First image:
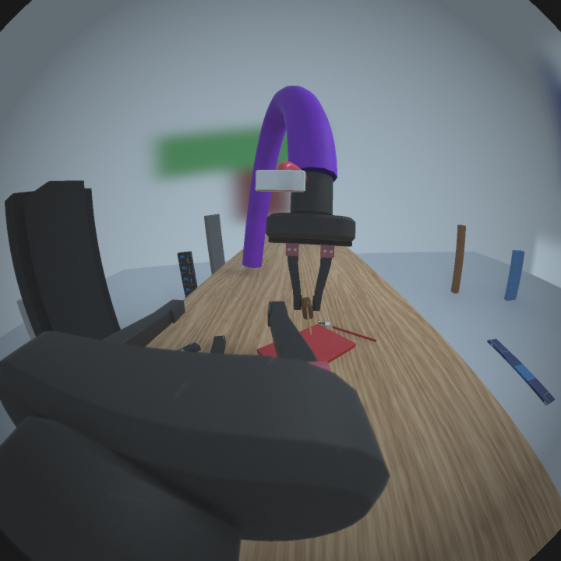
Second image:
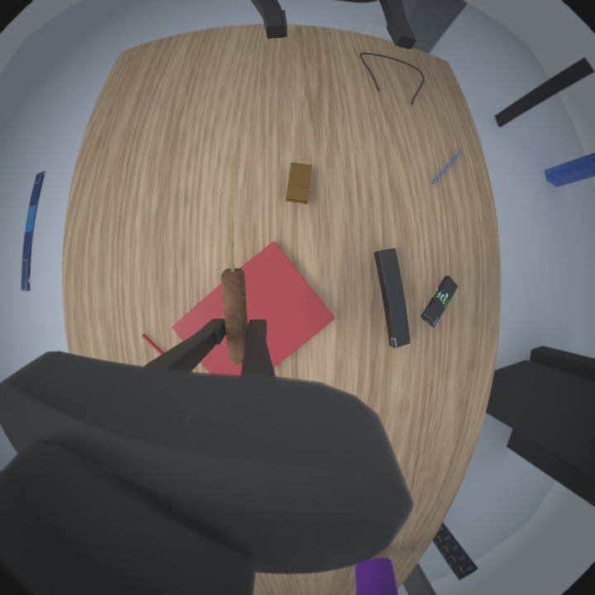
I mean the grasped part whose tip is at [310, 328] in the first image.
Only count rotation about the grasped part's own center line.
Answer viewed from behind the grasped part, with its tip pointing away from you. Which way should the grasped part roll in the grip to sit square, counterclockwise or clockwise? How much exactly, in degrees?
counterclockwise, 13.4 degrees
